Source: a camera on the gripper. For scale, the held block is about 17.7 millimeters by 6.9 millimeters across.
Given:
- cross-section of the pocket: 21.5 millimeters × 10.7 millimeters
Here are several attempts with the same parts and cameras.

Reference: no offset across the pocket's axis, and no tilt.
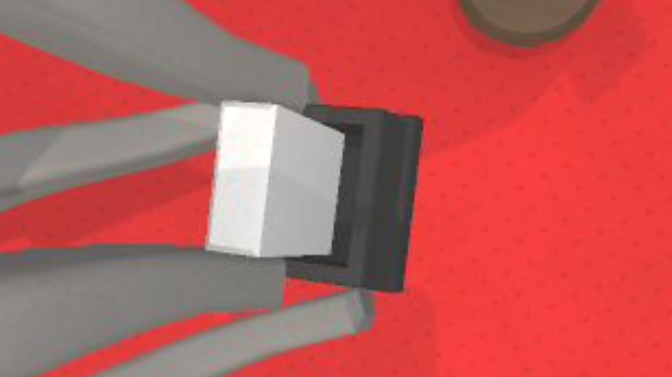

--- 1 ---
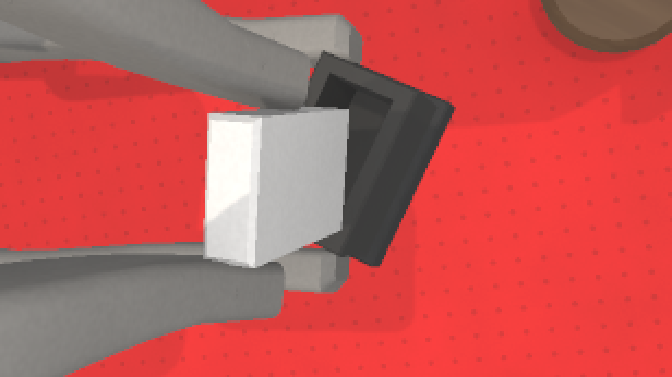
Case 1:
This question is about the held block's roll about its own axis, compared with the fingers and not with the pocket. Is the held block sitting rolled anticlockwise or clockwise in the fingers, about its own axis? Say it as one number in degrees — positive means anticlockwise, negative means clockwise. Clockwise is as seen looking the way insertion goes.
0

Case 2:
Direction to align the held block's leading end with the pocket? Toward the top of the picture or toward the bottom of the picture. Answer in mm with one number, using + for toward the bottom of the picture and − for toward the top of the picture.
-2

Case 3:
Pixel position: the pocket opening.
(330, 152)

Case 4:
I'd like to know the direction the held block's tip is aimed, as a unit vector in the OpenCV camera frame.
[0.44, -0.15, 0.88]

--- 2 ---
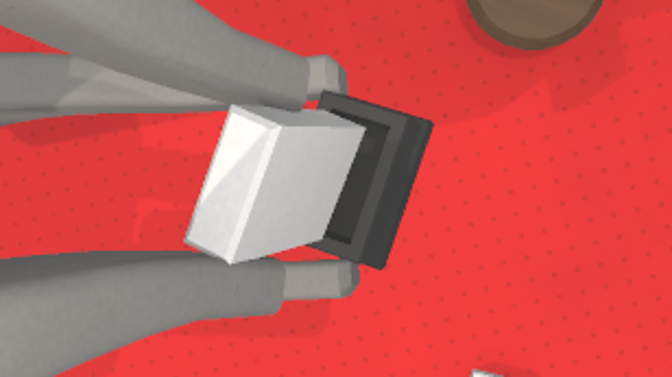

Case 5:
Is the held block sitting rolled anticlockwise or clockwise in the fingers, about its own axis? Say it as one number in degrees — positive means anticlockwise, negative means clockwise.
-18

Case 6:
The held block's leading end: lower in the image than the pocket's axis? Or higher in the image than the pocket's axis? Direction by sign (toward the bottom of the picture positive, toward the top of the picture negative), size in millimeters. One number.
1

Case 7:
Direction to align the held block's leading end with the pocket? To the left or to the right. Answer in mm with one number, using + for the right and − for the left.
-2

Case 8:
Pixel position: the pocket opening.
(340, 176)

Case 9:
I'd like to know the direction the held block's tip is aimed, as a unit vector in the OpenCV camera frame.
[0.44, -0.10, 0.89]

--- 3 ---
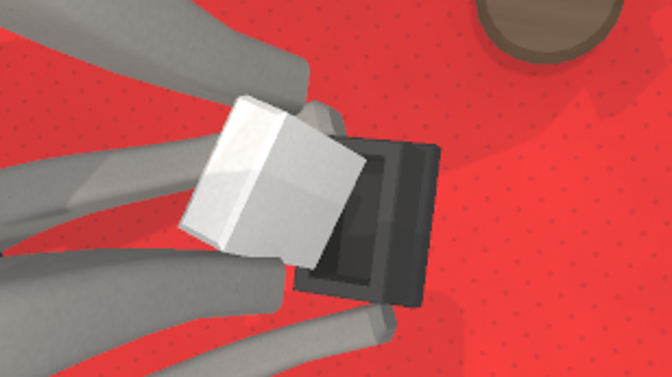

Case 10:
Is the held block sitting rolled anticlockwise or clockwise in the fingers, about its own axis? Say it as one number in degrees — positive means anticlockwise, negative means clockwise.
-18

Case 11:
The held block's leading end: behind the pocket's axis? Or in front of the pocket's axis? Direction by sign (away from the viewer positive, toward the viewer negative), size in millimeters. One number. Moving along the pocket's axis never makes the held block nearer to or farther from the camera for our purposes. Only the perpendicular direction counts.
-1

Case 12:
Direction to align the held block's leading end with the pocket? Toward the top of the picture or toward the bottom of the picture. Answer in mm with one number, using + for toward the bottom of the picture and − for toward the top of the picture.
1

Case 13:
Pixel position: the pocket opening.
(346, 217)

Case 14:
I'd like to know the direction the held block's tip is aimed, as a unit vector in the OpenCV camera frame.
[0.43, 0.11, 0.90]

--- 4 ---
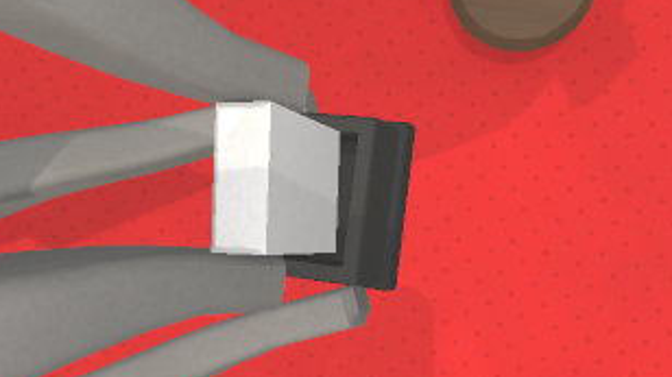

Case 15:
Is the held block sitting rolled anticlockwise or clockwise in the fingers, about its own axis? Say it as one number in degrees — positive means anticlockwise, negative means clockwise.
5

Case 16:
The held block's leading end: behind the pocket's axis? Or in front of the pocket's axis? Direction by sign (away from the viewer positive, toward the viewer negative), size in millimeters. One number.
-3

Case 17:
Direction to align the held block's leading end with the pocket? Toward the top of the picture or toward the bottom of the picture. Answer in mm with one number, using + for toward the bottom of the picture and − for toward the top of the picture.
1

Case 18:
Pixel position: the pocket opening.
(318, 196)

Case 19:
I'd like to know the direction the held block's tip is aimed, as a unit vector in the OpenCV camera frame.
[0.37, 0.01, 0.93]

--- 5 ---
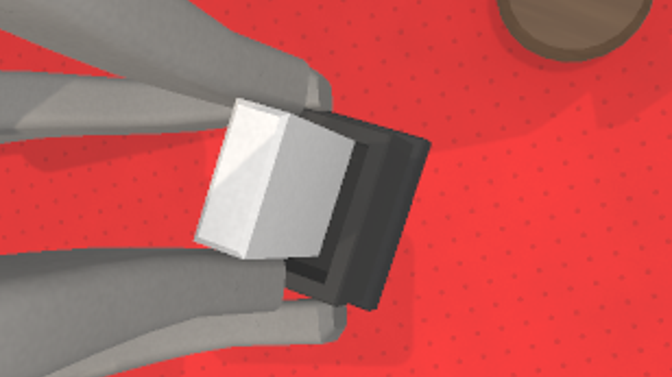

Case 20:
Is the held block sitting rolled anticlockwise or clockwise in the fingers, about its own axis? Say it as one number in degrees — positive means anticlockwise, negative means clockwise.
-11

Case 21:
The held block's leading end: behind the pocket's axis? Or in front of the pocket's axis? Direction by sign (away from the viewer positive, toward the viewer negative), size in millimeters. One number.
0

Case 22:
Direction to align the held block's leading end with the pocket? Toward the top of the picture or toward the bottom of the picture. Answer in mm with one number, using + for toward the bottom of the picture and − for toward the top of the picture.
2

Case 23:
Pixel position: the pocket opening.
(313, 204)

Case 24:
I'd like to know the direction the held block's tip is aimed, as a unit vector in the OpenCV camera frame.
[0.37, 0.01, 0.93]

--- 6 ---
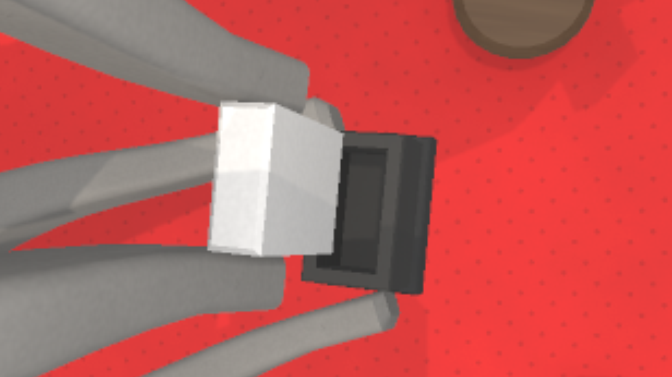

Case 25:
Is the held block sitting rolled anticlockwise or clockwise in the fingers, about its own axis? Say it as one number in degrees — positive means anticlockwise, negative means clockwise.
2

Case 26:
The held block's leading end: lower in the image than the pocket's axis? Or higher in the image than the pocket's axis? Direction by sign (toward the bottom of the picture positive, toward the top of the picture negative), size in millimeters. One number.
-2

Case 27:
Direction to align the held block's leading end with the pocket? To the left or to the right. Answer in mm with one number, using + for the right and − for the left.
0

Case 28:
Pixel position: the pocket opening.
(351, 209)

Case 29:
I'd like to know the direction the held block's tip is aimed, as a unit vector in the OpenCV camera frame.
[0.37, 0.01, 0.93]

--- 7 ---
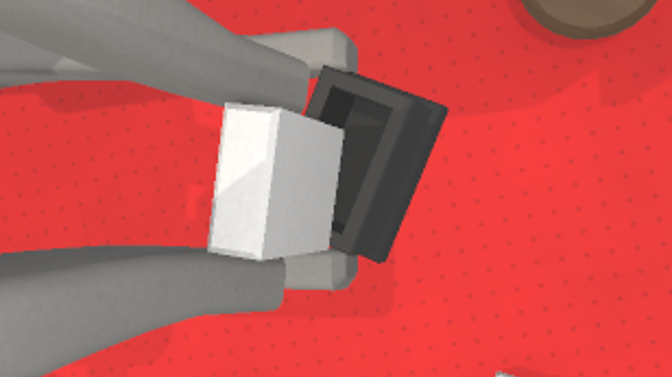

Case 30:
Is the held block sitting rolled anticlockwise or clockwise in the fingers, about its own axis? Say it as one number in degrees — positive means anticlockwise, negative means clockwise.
-1

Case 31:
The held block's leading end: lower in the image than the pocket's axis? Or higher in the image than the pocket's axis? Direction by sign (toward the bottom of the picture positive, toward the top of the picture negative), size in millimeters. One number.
5

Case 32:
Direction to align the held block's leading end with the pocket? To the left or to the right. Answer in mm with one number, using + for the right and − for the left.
0

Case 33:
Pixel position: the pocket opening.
(336, 159)

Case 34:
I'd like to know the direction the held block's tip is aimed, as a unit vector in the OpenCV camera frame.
[0.35, -0.02, 0.94]
